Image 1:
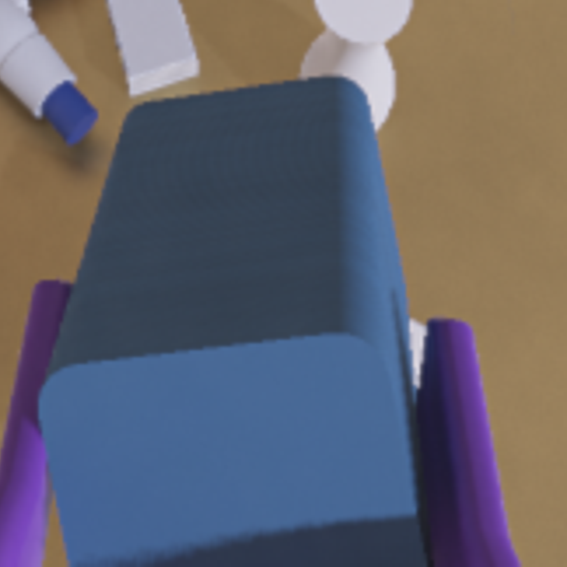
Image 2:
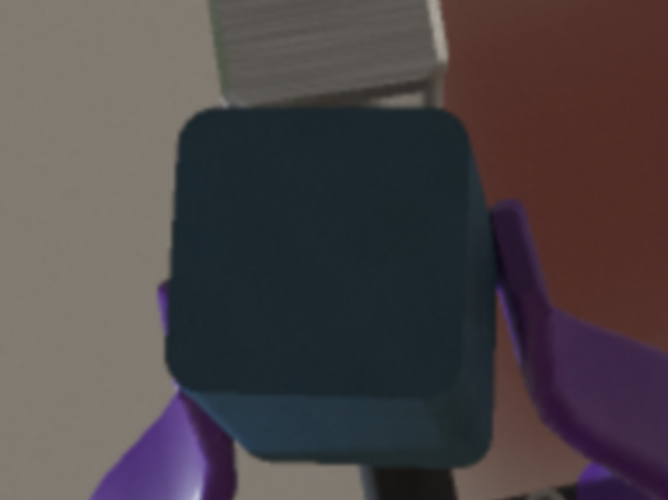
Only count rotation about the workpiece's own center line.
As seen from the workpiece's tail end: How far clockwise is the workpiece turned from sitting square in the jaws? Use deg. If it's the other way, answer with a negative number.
-15.3

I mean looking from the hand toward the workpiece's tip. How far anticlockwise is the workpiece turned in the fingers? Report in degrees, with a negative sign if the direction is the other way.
15.3

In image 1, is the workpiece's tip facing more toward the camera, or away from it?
away

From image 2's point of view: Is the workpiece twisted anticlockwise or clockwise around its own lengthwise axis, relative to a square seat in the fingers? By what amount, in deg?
15.3 degrees clockwise

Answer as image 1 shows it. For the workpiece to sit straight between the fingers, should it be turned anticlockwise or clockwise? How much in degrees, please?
15.3 degrees clockwise
